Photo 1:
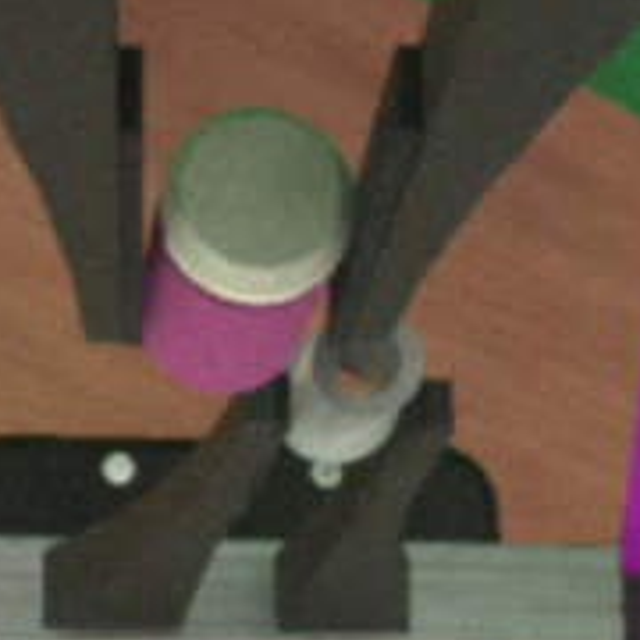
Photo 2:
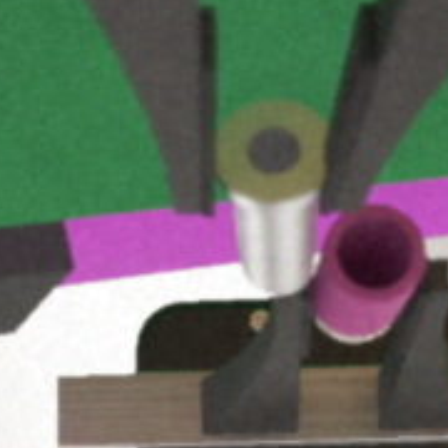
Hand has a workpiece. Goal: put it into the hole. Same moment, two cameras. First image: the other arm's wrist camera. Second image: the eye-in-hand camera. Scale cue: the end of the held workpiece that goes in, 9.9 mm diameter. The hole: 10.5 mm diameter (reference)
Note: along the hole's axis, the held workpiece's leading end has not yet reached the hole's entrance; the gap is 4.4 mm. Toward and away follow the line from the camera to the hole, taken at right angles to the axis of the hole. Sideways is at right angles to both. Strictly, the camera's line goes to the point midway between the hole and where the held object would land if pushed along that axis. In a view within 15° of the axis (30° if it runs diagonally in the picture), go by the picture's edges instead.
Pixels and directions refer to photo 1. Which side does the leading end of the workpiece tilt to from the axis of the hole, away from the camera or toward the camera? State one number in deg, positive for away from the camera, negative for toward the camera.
-11
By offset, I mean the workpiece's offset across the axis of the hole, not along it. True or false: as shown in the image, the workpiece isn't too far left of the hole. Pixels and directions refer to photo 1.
True
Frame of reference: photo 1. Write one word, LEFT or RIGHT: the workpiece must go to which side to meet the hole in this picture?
LEFT
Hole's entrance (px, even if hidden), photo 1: (219, 314)
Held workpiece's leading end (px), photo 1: (367, 361)
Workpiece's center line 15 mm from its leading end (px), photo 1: (346, 384)
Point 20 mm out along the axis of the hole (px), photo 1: (195, 388)
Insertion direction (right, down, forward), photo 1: [0.07, -0.14, -0.99]
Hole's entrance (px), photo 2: (374, 252)
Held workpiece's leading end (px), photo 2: (277, 261)
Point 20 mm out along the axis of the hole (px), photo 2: (399, 200)
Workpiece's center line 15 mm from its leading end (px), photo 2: (275, 201)
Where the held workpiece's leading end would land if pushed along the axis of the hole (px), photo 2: (275, 270)
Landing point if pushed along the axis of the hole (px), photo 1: (378, 344)
